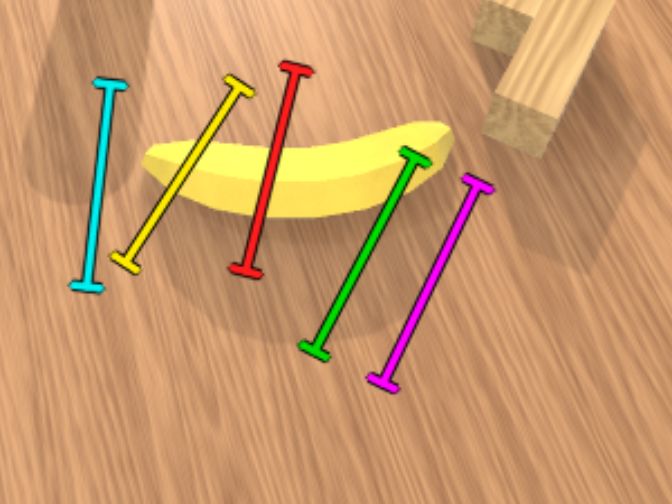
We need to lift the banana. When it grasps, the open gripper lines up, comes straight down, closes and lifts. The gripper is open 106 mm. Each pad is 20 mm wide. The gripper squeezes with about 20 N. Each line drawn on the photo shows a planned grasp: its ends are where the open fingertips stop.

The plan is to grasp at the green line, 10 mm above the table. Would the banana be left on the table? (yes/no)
yes
